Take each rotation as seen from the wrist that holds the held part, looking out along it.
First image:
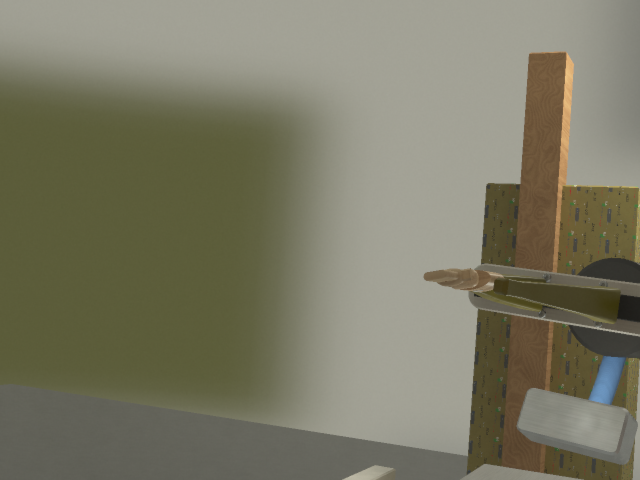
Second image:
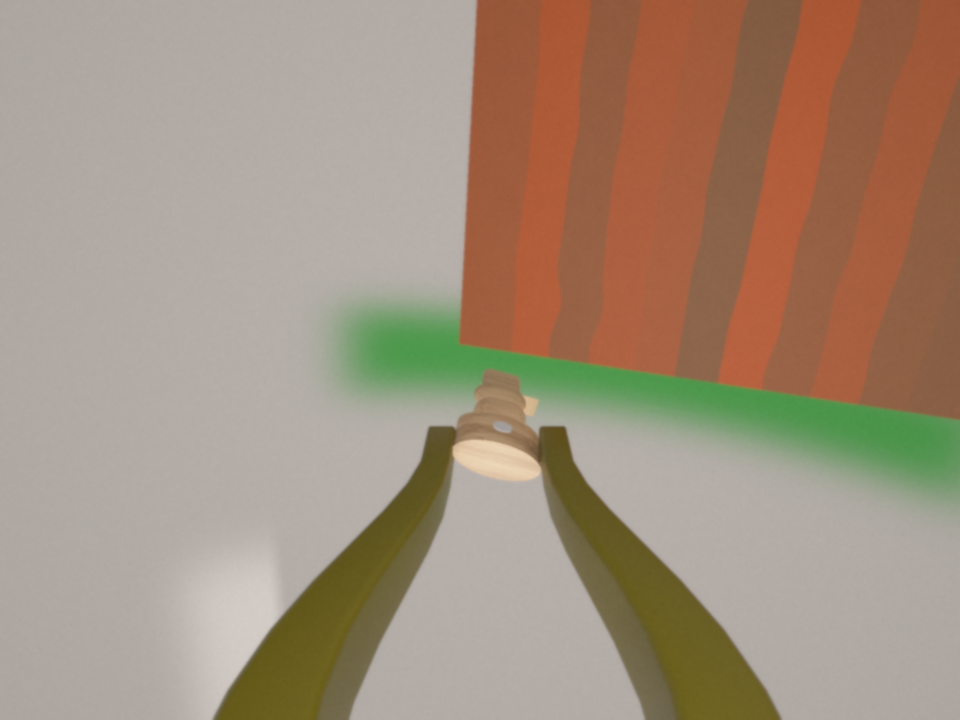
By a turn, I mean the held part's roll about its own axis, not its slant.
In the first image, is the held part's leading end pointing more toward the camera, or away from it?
Toward

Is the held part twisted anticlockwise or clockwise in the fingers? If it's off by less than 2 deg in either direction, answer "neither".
Clockwise
